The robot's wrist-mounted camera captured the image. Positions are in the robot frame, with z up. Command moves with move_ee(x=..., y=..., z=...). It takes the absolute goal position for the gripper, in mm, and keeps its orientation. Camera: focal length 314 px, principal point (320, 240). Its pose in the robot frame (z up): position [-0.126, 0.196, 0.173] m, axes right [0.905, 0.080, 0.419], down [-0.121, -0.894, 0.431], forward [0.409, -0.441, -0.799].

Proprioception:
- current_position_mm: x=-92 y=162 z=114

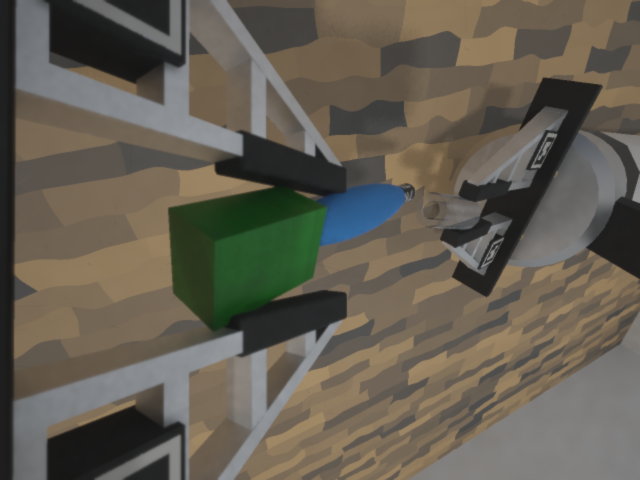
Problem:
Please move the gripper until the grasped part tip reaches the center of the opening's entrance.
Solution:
move_ee(x=-80, y=155, z=115)
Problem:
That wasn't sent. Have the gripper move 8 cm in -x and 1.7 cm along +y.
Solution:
move_ee(x=-172, y=179, z=114)
